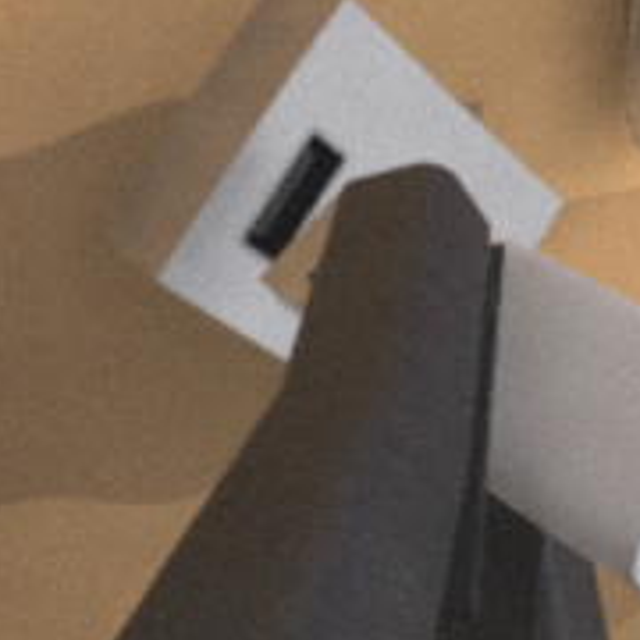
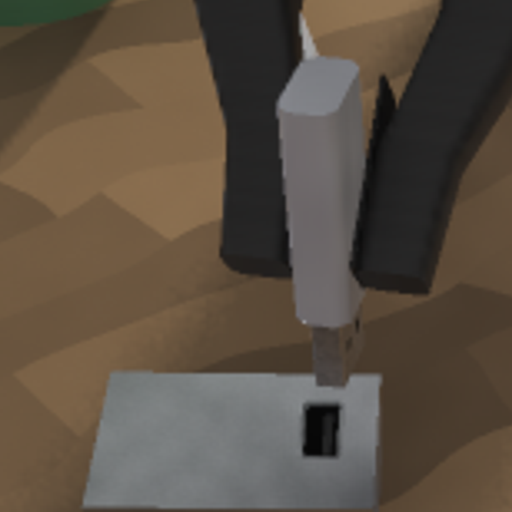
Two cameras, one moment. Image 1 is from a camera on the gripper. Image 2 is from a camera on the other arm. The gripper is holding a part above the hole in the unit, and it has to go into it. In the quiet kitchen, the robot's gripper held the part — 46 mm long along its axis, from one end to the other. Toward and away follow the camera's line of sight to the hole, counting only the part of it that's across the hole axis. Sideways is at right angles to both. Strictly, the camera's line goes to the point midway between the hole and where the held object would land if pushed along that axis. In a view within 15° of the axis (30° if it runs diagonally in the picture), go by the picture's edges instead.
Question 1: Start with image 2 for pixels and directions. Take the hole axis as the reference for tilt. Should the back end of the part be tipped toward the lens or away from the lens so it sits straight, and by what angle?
Toward the lens, 2°
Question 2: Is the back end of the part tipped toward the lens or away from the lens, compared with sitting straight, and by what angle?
Away from the lens, 2°
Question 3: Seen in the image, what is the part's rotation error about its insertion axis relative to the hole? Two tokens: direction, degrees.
clockwise 11
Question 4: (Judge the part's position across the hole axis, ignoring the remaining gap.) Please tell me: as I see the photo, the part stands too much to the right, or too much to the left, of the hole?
Too much to the right
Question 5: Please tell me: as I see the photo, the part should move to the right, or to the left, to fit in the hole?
To the left
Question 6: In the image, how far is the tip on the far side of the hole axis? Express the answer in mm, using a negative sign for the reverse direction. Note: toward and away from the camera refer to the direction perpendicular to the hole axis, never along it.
2.5
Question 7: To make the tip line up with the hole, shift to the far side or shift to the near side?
Near side
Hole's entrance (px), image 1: [295, 198]
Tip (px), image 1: [316, 242]
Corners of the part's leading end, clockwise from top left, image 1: [349, 177], [373, 209], [284, 307], [257, 277]
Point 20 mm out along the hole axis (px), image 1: [420, 267]
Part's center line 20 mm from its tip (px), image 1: [458, 334]
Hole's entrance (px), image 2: [321, 429]
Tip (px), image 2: [340, 365]
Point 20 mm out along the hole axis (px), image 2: [314, 322]
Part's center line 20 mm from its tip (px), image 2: [331, 250]
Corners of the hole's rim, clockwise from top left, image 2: [307, 404], [340, 404], [336, 456], [302, 455]
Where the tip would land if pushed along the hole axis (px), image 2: [343, 418]
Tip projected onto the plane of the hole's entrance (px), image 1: [258, 207]
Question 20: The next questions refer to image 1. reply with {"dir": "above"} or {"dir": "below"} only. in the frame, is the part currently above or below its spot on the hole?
{"dir": "below"}
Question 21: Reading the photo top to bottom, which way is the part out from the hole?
Toward the bottom
